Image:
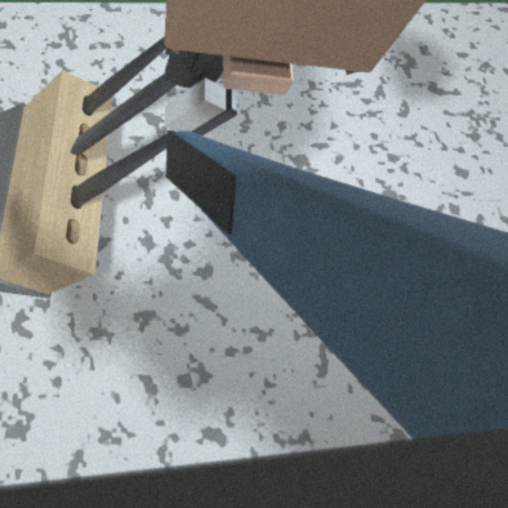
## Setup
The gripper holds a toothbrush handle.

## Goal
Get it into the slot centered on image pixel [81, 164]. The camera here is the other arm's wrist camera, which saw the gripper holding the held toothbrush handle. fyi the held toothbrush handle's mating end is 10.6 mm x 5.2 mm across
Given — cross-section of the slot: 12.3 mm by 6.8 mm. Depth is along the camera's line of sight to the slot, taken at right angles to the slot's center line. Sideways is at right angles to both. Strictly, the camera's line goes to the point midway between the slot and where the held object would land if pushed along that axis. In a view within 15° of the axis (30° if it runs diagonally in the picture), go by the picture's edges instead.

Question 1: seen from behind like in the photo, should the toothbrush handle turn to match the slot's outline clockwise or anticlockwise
anticlockwise

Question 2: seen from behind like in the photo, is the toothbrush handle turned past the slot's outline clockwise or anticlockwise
clockwise

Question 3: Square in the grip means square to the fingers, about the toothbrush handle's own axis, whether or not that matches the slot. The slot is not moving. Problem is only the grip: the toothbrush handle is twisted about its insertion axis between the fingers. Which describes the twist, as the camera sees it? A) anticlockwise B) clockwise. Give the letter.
B

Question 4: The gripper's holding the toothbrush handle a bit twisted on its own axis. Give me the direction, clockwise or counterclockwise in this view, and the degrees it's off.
Clockwise, 15°

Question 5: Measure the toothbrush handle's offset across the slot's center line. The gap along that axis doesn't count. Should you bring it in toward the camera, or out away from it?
Out away from it

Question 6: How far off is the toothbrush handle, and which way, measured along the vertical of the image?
7.7 mm toward the top

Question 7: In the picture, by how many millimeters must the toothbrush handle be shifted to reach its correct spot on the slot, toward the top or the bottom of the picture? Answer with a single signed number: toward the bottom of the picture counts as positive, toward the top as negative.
+7.7 mm
